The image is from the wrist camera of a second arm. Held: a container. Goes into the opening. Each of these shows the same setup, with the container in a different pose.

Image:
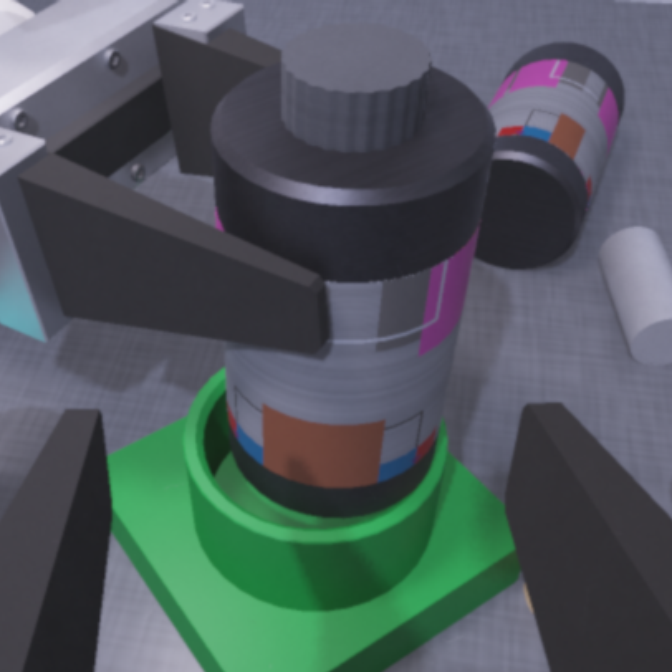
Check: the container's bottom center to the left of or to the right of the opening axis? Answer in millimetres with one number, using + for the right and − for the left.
4.9
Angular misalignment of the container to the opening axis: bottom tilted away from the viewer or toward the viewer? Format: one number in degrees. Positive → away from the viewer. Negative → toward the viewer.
-1.0
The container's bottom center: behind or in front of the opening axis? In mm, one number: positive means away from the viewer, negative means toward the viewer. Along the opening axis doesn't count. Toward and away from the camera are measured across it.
-3.2
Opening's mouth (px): [314, 431]

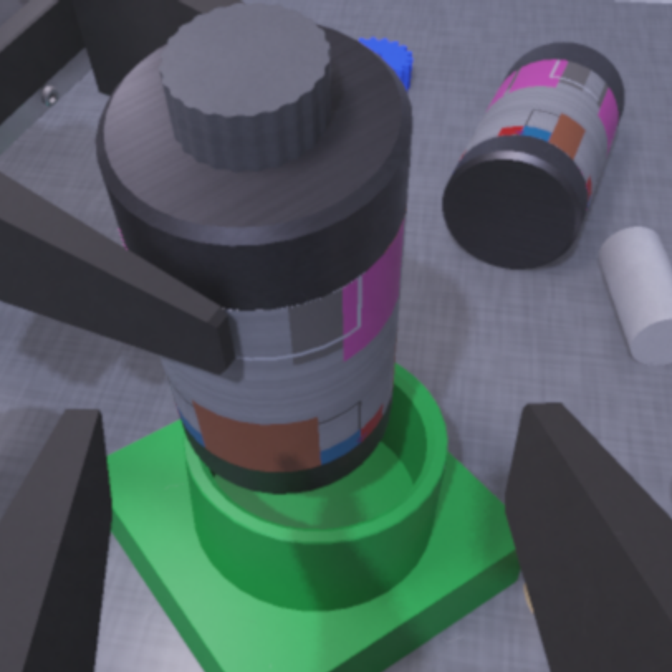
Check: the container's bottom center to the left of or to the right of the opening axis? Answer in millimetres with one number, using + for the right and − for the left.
-8.0
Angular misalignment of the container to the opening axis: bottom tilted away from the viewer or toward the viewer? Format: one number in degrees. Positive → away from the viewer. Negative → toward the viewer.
11.2
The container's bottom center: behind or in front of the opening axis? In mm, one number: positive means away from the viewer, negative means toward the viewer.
-1.7
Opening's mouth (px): [314, 431]

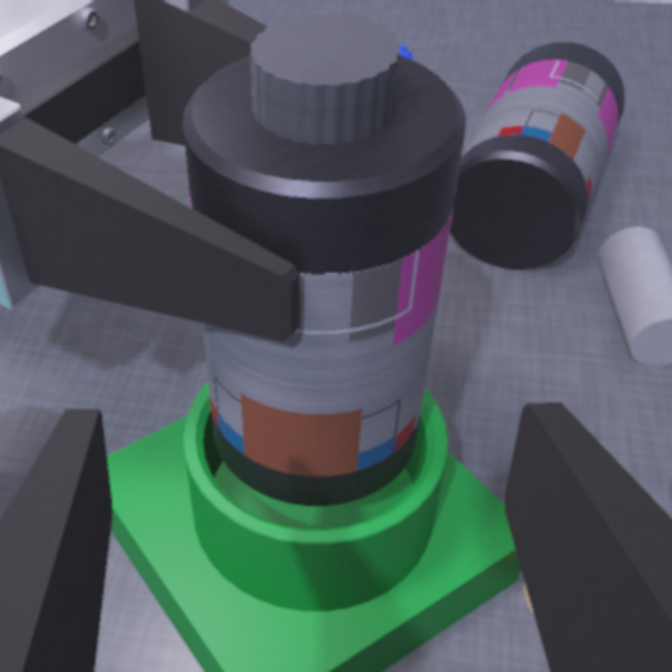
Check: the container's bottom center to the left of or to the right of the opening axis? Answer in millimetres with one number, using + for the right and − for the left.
0.0
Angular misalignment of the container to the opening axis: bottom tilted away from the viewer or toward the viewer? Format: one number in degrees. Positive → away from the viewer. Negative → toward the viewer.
0.0
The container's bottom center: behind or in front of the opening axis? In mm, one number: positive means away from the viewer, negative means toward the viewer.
0.0
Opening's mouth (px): [314, 431]

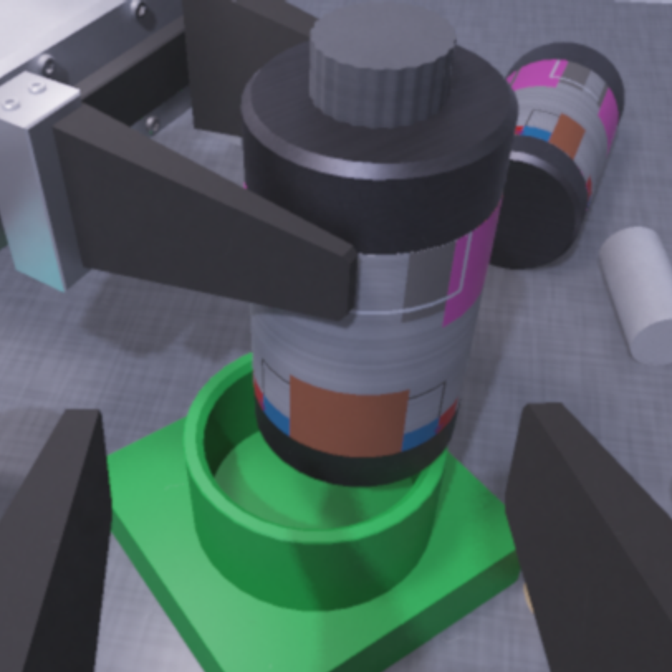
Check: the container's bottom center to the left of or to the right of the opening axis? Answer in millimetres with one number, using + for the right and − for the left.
10.9
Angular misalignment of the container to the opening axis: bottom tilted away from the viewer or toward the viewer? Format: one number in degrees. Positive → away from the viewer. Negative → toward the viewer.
0.0
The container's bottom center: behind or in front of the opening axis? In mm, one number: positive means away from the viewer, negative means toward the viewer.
7.6
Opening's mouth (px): [314, 431]

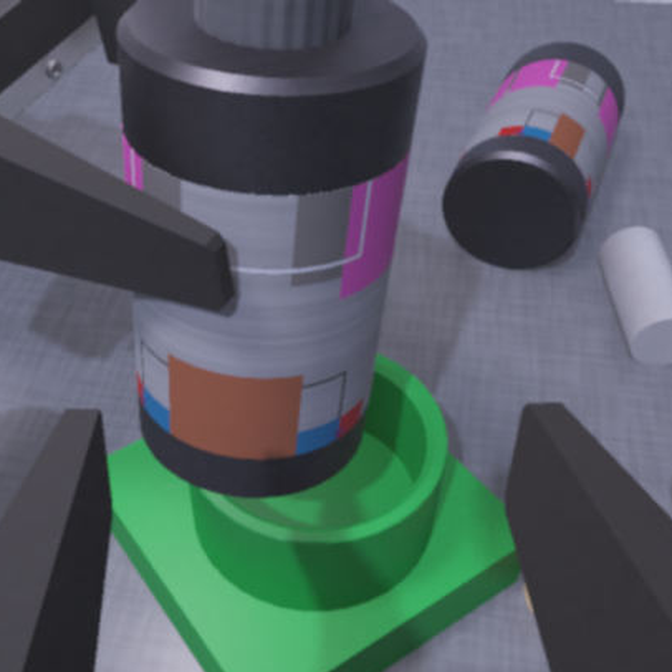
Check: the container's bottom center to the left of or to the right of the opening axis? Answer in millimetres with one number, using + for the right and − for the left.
-16.6
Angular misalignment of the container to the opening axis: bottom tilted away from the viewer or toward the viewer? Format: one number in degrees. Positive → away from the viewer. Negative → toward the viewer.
-6.2
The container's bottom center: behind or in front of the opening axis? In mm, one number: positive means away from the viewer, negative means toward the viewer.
-14.5
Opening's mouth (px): [314, 431]

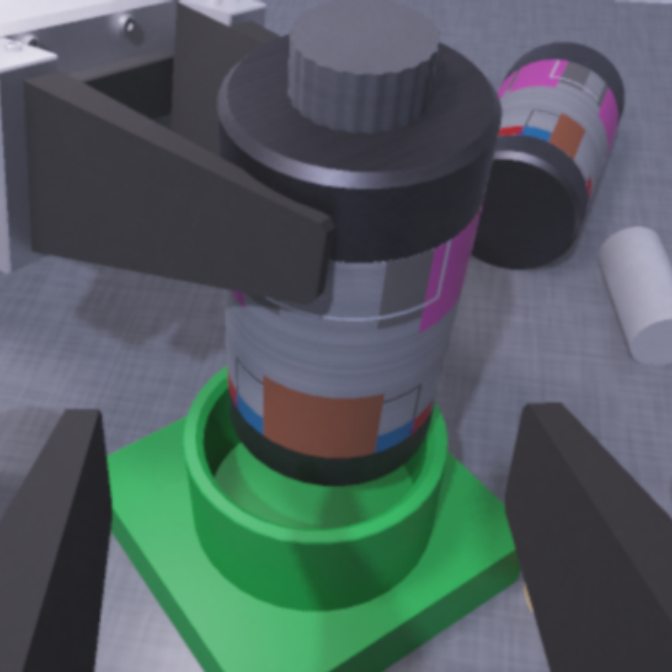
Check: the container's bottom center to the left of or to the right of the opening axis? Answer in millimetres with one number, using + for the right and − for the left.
3.9
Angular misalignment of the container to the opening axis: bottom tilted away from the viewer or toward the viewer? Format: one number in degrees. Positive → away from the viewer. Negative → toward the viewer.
2.4
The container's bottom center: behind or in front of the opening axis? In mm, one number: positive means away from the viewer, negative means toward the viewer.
5.9
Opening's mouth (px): [314, 431]

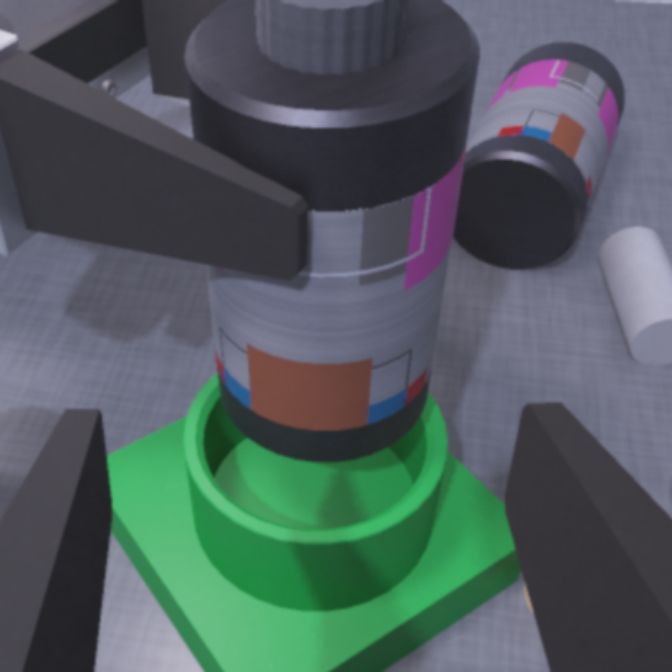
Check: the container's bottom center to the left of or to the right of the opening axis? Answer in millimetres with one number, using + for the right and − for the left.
1.9
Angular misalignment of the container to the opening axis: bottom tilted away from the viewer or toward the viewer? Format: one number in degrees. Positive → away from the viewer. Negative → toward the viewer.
0.9
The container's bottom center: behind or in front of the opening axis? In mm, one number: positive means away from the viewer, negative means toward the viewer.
4.8
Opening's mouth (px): [314, 431]

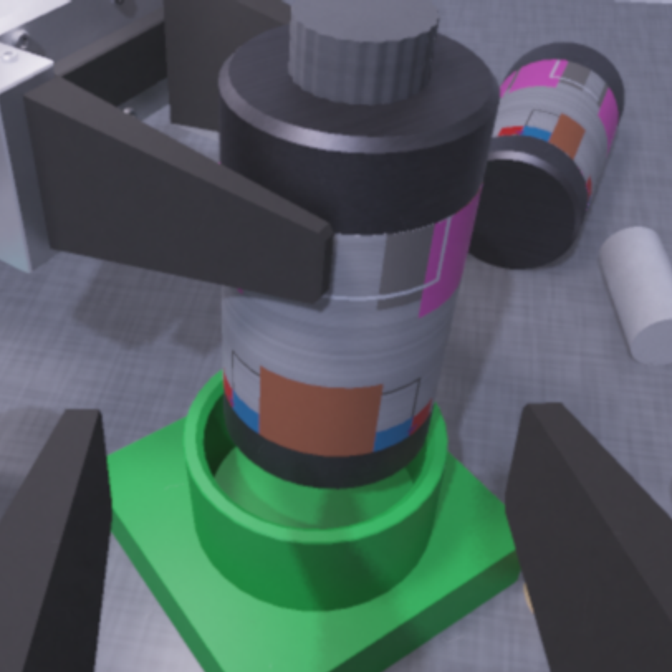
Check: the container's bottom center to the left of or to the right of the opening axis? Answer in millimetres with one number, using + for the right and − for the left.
3.0
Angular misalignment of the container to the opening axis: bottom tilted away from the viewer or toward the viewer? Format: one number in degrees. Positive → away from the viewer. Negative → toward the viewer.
-3.0
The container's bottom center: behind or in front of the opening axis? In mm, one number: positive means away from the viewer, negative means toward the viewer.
1.5
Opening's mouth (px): [314, 431]
